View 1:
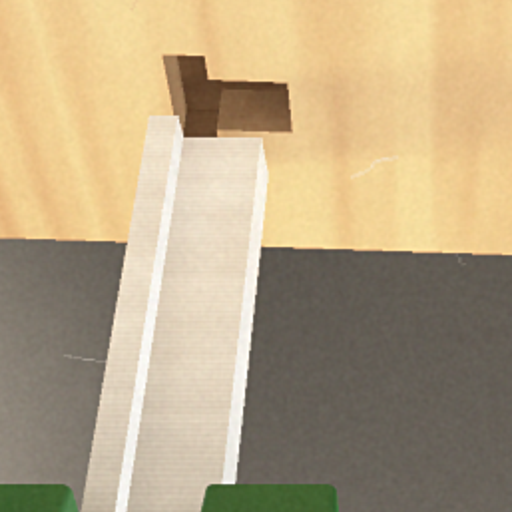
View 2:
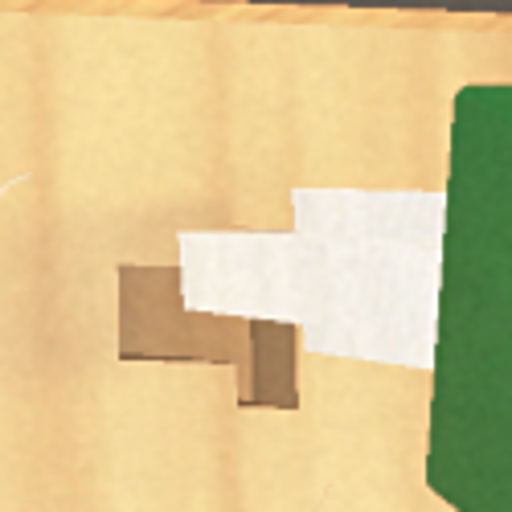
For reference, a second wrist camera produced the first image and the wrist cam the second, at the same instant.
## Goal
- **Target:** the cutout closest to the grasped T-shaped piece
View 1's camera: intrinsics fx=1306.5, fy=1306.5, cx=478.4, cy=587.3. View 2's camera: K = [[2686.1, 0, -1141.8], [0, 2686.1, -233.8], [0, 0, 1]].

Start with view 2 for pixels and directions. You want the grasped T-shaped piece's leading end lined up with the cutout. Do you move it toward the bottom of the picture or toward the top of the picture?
Down

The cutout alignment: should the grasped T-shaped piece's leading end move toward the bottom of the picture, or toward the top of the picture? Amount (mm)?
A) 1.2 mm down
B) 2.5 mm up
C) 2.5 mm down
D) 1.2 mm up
C

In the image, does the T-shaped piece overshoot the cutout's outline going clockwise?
No.

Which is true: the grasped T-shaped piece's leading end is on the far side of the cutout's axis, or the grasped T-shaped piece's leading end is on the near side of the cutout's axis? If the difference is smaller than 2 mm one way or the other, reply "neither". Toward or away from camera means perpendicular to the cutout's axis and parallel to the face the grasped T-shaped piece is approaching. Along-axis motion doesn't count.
neither

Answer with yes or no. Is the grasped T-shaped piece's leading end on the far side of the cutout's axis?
Yes

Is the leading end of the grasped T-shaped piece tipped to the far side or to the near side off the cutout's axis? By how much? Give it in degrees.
0°
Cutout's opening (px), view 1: [230, 106]
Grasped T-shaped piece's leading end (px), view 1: [213, 154]
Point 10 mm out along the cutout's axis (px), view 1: [218, 204]
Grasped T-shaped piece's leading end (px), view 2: [259, 269]
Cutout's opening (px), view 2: [207, 315]
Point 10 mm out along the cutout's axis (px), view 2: [312, 329]
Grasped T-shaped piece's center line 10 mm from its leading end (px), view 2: [371, 280]
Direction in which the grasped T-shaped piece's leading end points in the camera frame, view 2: [0.01, 0.14, 0.99]
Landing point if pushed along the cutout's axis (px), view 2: [233, 267]
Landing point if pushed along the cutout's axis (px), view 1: [216, 131]
